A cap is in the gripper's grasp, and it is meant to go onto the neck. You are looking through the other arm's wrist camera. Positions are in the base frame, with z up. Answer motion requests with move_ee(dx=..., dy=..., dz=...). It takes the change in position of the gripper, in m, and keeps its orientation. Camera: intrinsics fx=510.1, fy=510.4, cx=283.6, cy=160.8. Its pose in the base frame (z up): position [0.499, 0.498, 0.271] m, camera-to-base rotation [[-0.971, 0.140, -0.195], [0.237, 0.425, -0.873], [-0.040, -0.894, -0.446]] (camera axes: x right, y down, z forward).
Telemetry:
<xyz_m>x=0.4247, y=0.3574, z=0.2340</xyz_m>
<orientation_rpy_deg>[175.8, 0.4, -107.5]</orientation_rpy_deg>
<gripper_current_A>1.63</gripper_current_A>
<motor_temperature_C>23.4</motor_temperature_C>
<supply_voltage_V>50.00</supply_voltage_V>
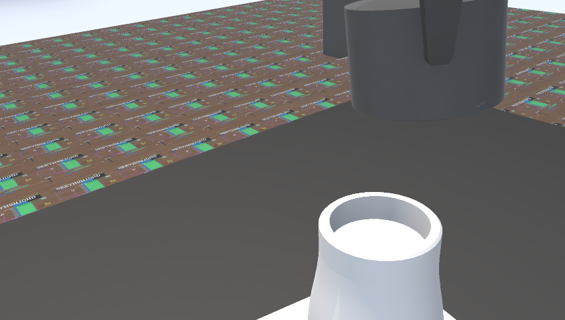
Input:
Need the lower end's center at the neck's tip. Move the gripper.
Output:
move_ee(dx=0.0171, dy=0.0081, dz=-0.0376)
